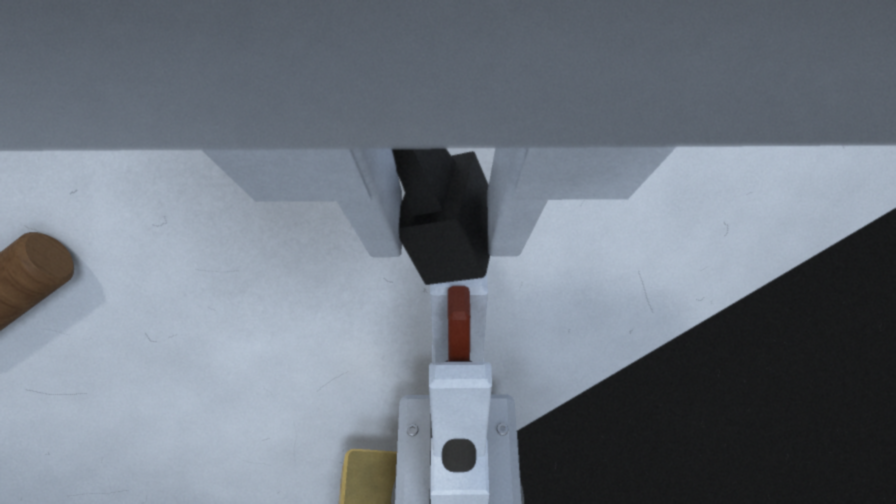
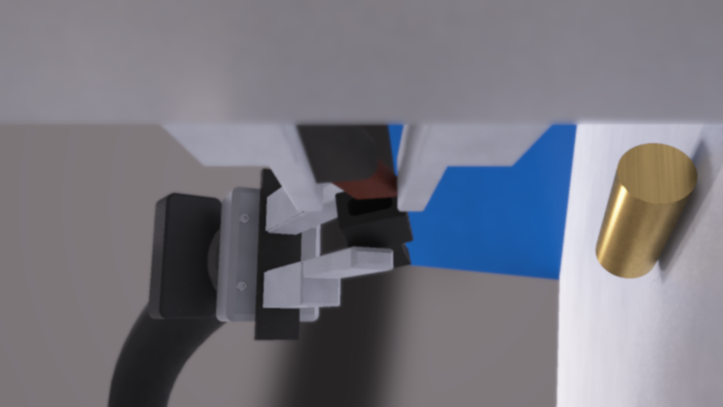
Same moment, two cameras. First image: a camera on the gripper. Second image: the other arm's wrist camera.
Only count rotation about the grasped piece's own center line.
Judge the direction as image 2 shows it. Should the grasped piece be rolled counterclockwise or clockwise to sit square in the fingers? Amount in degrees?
Clockwise, 12°

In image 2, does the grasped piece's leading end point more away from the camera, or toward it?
Toward
